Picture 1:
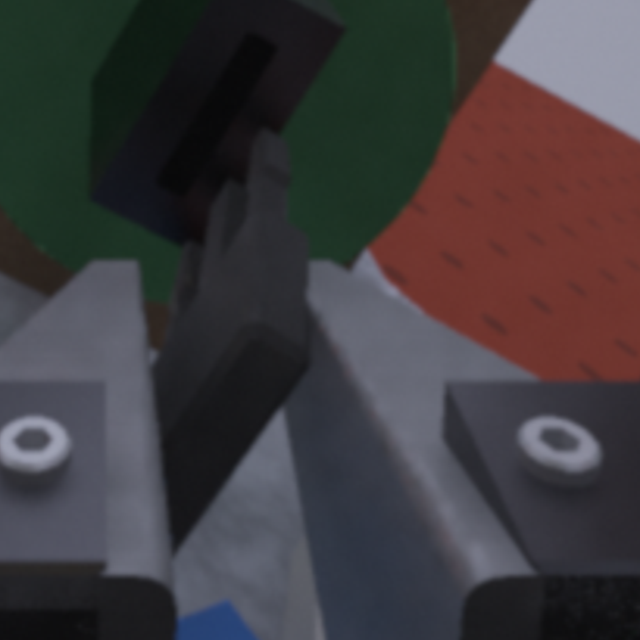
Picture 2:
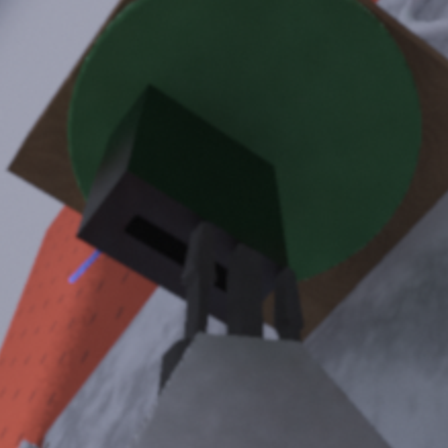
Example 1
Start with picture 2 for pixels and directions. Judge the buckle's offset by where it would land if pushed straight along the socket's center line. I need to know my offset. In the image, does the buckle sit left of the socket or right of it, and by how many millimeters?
Right of it, 11.8 mm

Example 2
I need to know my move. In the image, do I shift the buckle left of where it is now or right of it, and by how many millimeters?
Left of it, 11.8 mm

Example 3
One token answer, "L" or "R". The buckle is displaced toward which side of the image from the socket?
R

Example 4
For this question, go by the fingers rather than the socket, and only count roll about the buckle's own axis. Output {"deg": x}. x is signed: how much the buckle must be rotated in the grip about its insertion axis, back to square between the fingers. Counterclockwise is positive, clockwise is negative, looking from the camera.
{"deg": 29}

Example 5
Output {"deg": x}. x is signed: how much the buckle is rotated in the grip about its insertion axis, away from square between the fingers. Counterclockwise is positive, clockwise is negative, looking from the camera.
{"deg": -29}

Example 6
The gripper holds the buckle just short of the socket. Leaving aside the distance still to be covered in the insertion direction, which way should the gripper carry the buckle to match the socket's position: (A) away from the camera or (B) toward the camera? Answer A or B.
A

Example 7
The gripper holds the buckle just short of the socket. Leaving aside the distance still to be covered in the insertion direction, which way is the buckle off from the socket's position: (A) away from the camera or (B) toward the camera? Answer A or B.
B

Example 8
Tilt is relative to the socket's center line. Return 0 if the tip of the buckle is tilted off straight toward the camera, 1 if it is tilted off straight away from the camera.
0
